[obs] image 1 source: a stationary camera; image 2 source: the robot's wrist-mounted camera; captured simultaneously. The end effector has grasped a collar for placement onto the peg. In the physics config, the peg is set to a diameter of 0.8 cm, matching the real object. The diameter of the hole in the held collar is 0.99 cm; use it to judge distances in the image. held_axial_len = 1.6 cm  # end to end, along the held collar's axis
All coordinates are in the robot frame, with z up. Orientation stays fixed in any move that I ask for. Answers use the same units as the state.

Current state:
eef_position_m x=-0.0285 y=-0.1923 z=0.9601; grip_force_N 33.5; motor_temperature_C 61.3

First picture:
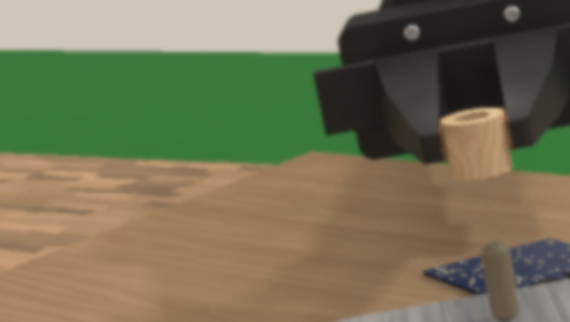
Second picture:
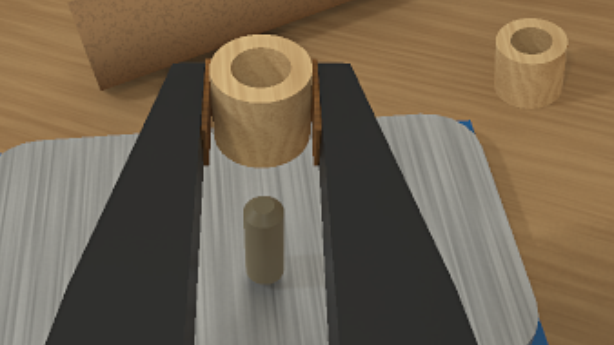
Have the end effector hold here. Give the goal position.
x=-0.0285 y=-0.1923 z=0.9601
